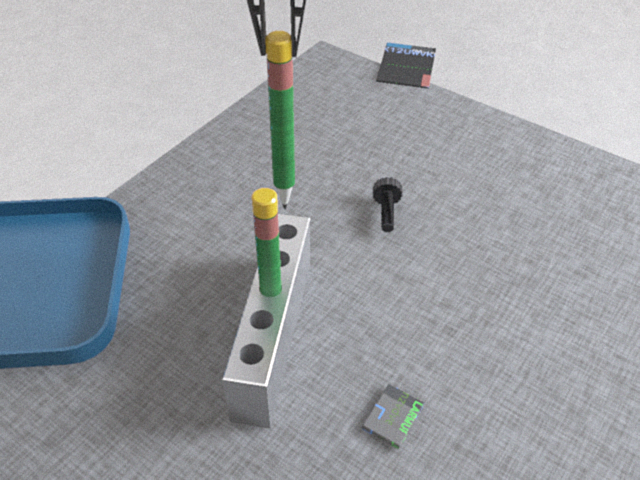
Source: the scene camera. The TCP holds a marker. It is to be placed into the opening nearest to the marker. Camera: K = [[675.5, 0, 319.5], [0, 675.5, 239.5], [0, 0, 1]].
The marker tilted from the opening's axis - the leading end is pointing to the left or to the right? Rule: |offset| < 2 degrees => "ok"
ok
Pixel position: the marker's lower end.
[285, 208]
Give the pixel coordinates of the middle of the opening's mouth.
[286, 231]
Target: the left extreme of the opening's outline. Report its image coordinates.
[275, 232]
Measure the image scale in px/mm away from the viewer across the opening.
1.1
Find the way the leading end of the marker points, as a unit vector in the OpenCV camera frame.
[-0.01, 0.69, 0.72]
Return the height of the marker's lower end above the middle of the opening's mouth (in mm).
25.0 mm
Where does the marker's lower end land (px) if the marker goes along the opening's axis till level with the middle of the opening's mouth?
[286, 235]
